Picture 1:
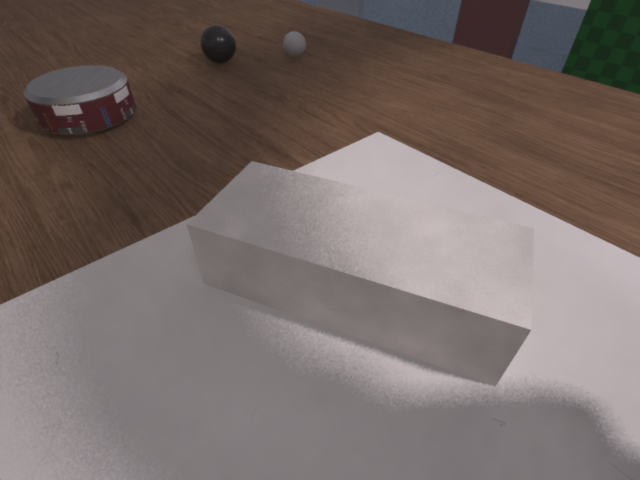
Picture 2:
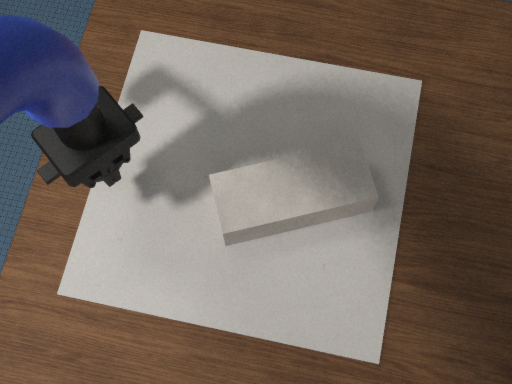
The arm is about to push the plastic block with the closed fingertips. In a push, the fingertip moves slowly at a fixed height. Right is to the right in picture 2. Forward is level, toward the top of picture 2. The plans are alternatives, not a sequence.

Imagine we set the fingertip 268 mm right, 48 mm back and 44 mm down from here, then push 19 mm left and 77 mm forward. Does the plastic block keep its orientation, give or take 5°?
No.

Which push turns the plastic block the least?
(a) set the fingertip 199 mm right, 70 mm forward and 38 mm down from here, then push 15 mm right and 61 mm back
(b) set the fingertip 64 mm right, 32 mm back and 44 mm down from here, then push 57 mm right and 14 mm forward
(b)

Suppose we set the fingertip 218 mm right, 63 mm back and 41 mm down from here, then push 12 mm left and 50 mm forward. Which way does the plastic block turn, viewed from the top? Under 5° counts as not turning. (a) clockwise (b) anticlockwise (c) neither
b

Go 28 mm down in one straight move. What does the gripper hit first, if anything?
Nothing

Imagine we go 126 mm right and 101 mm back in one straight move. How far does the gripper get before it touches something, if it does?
All the way
